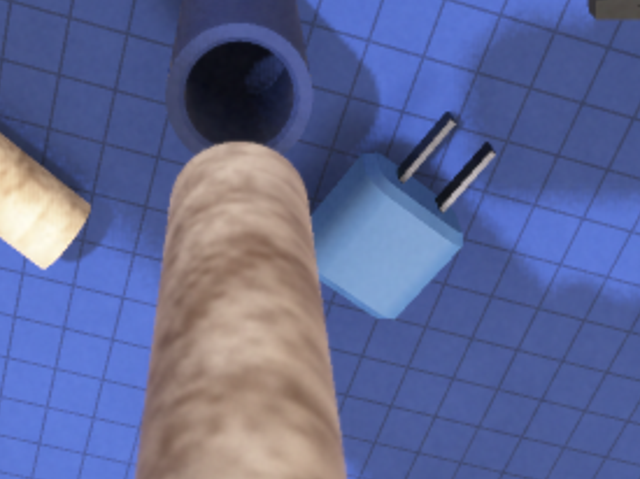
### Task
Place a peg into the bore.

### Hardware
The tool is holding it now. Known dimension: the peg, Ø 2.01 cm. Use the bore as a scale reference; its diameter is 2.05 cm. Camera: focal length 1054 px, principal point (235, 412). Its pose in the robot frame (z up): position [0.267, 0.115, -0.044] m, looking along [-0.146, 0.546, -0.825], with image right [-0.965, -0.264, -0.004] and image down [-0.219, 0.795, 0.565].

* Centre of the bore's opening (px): (239, 99)
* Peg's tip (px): (238, 208)
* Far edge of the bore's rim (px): (238, 152)
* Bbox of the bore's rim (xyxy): [183, 42, 294, 152]
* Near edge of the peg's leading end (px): (239, 141)
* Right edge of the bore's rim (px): (294, 99)
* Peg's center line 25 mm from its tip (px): (239, 289)
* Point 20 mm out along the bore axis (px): (238, 136)
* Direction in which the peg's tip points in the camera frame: [0.00, -0.57, 0.82]
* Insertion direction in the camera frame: [0.00, -0.57, 0.82]
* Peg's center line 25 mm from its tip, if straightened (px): (238, 288)
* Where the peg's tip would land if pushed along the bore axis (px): (239, 98)
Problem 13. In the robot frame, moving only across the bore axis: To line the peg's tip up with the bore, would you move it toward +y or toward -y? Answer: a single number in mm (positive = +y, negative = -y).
0.1
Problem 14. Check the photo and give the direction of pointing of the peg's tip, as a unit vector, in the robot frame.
[0.00, 0.00, -1.00]
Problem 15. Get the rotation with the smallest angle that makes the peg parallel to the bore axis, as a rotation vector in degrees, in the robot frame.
[0, 0, 0]
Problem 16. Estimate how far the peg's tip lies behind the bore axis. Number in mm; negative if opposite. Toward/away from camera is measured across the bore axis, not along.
-0.1
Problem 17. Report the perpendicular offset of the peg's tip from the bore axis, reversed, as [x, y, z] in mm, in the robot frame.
[0.0, 0.1, 0.0]
